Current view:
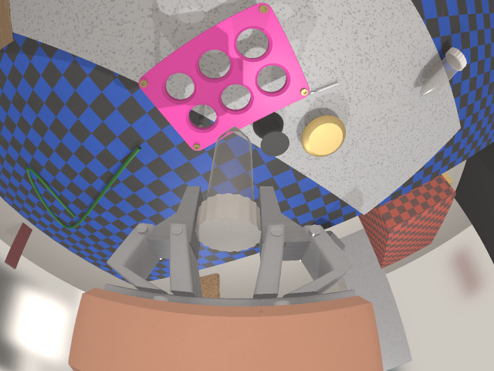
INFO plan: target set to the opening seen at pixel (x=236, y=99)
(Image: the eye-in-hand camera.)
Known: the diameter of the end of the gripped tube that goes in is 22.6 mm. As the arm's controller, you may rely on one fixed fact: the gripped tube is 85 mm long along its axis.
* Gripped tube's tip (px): (234, 130)
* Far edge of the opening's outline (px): (237, 112)
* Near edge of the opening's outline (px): (234, 85)
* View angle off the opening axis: 21 deg
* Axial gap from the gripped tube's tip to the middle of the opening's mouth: 23.7 mm
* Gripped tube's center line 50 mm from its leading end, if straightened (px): (238, 176)
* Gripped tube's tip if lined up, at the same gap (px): (237, 111)
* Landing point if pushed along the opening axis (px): (233, 116)
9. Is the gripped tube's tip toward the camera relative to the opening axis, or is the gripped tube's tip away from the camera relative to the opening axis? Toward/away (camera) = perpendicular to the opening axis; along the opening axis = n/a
Away
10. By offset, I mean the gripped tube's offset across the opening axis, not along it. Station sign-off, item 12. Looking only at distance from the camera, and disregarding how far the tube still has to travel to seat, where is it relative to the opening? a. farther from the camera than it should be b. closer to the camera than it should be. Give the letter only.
a
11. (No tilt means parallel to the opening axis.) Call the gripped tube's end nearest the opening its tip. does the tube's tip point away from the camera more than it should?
no
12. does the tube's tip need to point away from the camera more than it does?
yes
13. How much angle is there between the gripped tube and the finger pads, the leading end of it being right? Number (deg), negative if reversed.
0
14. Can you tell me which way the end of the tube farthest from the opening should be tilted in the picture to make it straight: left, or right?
Right
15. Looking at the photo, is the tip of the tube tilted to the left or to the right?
To the right.
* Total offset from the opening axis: 14.8 mm
